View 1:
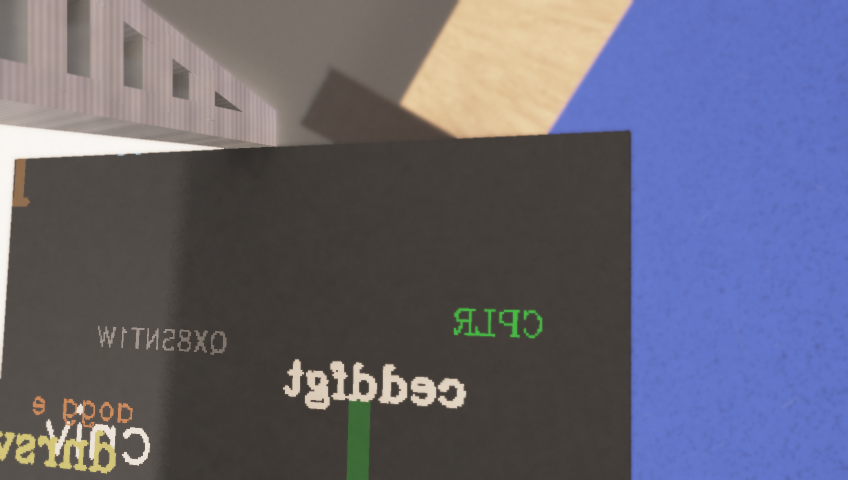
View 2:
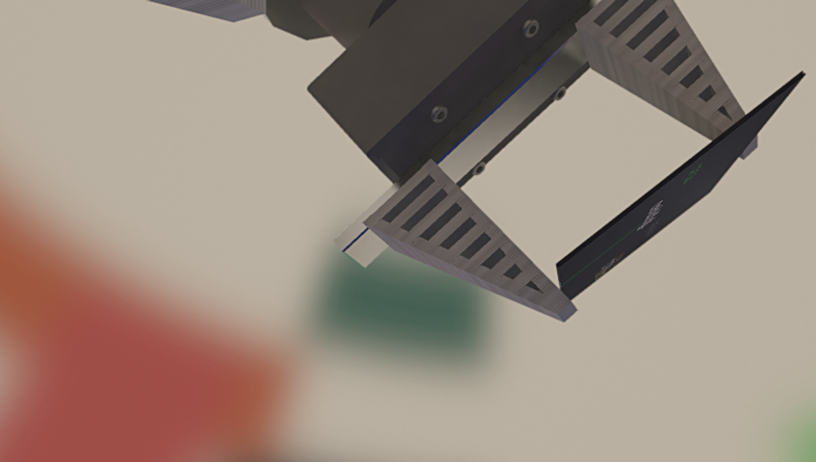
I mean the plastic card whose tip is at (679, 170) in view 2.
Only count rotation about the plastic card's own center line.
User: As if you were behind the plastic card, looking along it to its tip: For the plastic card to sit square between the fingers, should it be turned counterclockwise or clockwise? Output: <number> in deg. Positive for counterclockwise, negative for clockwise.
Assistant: -4
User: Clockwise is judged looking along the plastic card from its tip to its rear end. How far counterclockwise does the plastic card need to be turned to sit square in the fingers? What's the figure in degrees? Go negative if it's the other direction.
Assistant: 4
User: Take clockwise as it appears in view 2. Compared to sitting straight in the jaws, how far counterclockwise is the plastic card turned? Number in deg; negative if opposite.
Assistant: -4
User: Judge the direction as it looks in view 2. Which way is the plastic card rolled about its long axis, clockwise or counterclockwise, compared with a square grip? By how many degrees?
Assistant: Clockwise, 4 degrees
